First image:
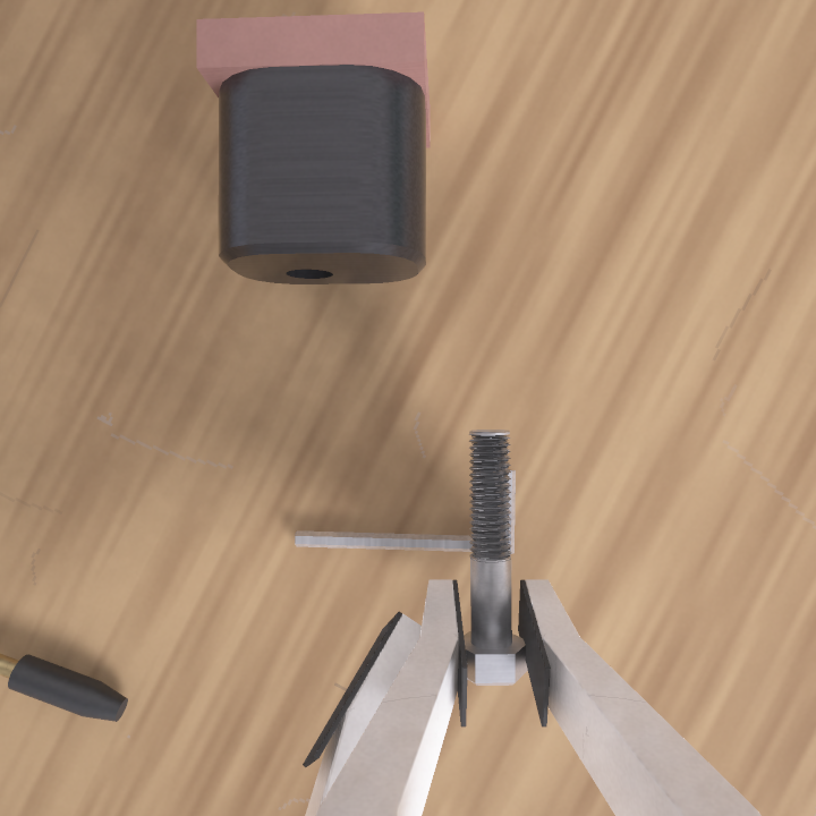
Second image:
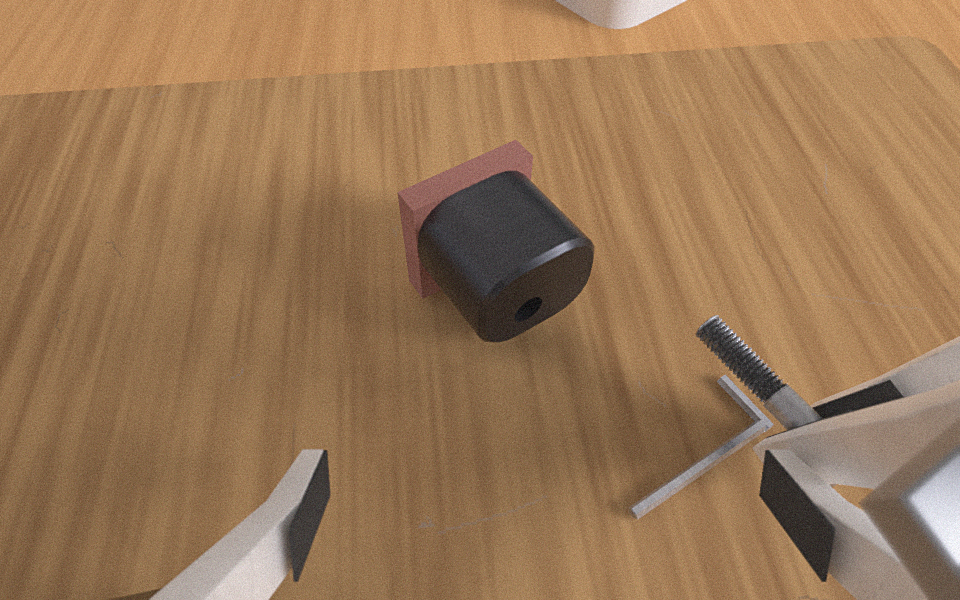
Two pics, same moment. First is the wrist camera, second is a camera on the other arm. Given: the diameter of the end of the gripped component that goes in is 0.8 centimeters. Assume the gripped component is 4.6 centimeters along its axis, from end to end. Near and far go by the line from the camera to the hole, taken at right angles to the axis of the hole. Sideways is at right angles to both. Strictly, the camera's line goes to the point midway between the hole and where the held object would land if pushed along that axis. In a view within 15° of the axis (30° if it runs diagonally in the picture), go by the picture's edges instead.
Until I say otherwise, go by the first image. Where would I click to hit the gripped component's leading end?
(489, 430)
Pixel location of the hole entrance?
(309, 274)
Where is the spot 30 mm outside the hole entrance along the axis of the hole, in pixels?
(309, 429)
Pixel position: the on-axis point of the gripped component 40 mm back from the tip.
(491, 641)
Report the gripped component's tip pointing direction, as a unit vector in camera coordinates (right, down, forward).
[-0.01, -1.00, -0.04]
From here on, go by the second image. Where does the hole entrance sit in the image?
(528, 309)
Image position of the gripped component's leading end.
(706, 324)
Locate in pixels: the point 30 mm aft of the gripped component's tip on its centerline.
(796, 415)
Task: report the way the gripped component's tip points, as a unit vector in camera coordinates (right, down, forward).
[-0.56, -0.70, 0.45]
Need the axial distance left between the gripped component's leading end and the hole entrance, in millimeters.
30 mm
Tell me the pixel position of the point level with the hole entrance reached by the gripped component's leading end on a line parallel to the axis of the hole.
(628, 250)
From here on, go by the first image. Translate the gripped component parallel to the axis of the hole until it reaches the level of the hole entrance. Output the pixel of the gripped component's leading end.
(488, 269)
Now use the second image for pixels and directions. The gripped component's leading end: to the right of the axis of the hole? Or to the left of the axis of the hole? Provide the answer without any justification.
Right
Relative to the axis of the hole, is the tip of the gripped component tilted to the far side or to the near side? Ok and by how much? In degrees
Near side, 3°
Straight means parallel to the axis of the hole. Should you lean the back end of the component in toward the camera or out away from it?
toward
